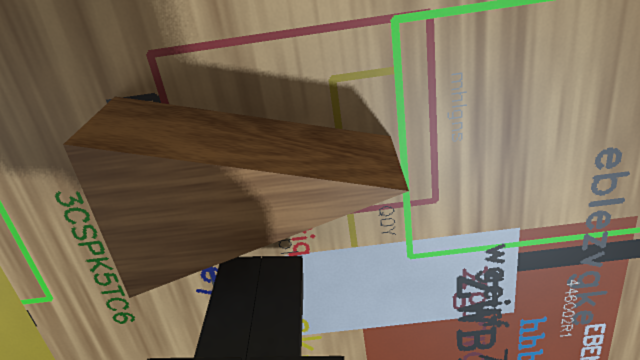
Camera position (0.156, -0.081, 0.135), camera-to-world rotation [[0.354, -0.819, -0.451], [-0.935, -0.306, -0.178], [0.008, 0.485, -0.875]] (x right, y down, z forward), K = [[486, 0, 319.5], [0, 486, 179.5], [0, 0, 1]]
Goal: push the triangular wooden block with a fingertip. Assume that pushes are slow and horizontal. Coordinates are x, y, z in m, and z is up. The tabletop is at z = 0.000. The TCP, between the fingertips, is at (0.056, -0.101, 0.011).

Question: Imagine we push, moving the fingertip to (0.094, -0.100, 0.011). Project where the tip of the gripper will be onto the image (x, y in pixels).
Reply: (302, 168)

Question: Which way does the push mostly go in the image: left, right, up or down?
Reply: up

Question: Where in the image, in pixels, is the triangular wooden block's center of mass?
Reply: (212, 183)

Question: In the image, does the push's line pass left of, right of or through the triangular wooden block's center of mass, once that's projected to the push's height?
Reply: Right of it

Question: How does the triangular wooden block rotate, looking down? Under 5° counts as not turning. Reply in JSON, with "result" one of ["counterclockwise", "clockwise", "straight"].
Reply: {"result": "counterclockwise"}

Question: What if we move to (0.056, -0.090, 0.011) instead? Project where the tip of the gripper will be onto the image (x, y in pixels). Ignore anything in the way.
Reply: (232, 259)

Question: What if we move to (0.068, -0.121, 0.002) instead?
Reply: (333, 240)
